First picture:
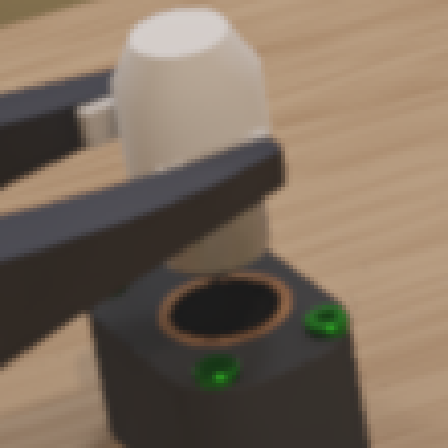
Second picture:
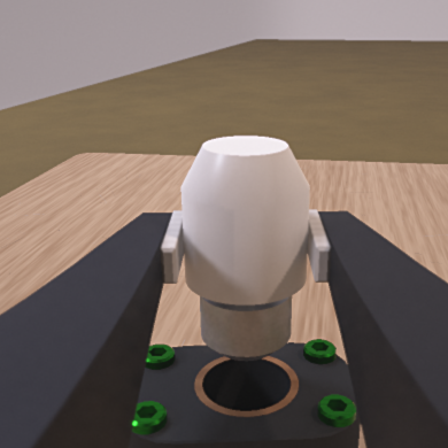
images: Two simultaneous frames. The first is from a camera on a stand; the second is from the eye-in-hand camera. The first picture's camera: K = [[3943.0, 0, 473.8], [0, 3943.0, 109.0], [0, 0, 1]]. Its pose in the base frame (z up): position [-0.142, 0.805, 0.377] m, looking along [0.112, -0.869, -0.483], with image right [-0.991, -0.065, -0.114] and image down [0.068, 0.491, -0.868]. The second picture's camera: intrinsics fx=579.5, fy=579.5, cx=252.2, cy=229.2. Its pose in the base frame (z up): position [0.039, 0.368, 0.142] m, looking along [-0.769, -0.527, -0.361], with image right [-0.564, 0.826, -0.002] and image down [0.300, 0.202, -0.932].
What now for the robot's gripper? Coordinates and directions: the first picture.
It's lined up and straight, so push it straight in.
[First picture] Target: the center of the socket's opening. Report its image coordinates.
(225, 308)
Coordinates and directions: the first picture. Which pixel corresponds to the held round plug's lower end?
(217, 257)
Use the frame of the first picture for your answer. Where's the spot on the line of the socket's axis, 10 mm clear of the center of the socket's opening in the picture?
(215, 250)
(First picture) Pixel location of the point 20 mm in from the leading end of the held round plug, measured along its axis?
(196, 140)
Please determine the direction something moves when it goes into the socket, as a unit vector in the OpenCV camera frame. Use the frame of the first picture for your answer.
[0.11, 0.87, 0.48]
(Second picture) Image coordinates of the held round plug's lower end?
(246, 343)
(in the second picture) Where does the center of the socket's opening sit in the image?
(246, 382)
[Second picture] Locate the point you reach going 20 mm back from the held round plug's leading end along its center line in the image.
(245, 245)
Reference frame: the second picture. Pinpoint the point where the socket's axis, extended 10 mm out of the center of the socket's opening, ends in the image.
(246, 337)
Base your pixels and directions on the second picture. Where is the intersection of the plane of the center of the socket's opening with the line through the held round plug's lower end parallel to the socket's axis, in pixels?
(246, 382)
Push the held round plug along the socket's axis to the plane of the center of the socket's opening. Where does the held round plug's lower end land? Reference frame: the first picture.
(225, 307)
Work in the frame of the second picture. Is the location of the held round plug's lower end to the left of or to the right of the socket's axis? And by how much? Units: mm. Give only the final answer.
0.1 mm left
